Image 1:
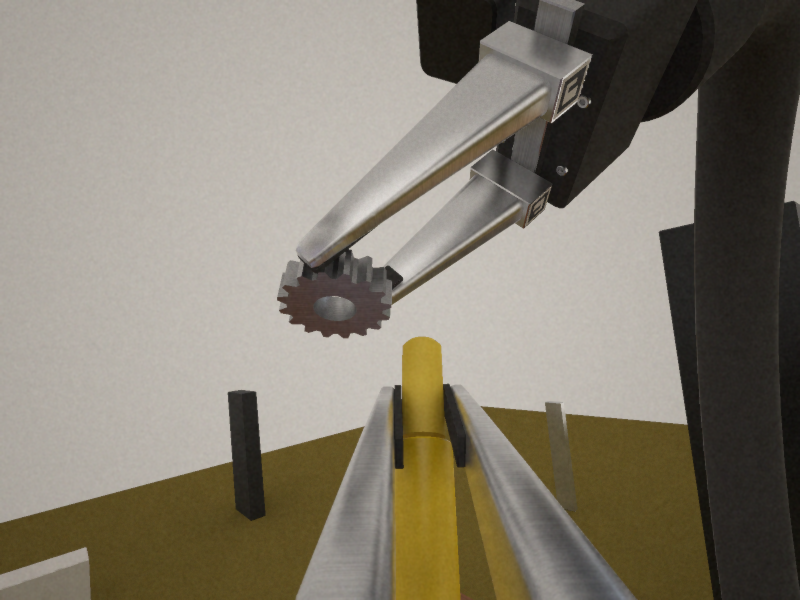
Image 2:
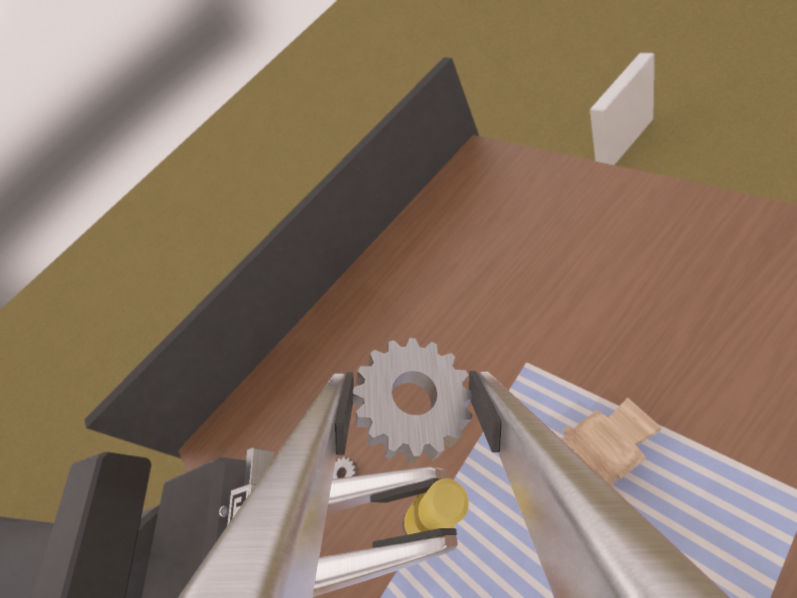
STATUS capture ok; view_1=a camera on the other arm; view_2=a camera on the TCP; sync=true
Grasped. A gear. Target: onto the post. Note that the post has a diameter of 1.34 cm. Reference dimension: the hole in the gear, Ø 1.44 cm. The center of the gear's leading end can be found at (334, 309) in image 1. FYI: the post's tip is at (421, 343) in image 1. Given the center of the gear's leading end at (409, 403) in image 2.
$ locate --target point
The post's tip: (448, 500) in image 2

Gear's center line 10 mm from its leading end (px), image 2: (414, 392)
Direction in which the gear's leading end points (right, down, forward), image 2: [-0.13, 0.54, 0.83]
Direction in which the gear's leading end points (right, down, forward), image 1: [-0.01, 0.80, -0.59]
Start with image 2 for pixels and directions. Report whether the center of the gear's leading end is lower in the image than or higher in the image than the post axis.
Higher
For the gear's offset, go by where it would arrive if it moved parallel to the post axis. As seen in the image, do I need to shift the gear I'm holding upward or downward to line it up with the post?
downward
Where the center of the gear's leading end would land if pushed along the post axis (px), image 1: (332, 329)
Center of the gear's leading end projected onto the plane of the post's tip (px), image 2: (408, 410)
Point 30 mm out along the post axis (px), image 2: (466, 485)
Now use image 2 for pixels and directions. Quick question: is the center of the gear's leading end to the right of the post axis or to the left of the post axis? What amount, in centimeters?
Left, 1.24 cm
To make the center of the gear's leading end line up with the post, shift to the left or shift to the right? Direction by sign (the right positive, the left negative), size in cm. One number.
1.24
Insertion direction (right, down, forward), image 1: [-0.01, 0.85, -0.53]
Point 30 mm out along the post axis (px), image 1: (420, 272)
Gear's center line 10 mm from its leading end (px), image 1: (337, 285)
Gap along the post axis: 0.77 cm
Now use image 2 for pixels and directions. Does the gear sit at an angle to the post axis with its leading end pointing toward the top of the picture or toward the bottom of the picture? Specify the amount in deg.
Down, 1 degree
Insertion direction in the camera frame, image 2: [-0.05, 0.53, 0.85]
